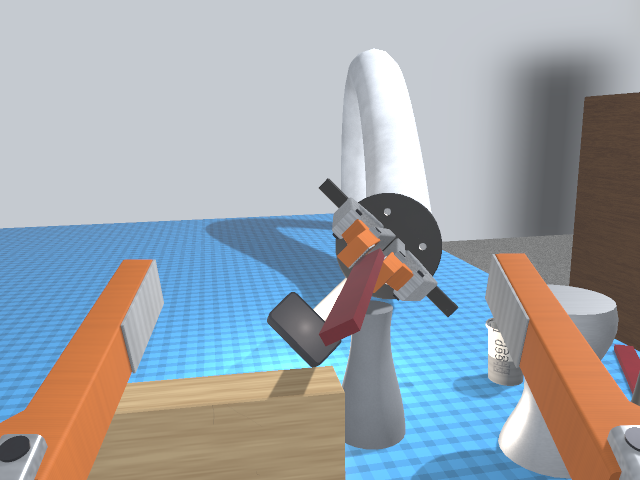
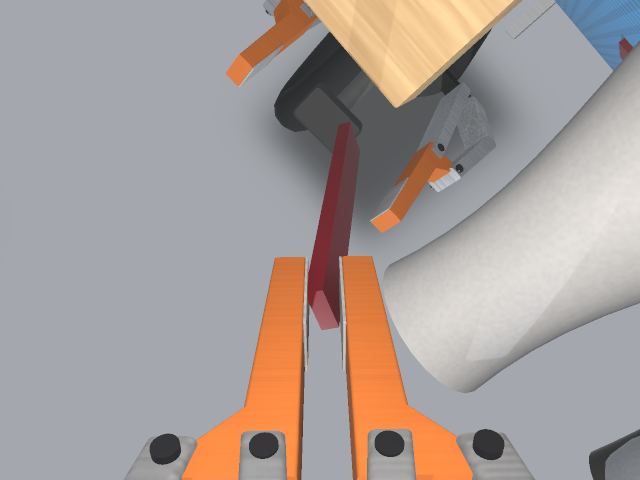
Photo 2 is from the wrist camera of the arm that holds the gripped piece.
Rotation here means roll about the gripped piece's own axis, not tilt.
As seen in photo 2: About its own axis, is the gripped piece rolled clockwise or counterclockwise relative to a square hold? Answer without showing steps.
Counterclockwise

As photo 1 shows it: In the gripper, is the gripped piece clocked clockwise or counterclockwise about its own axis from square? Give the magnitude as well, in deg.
18° clockwise
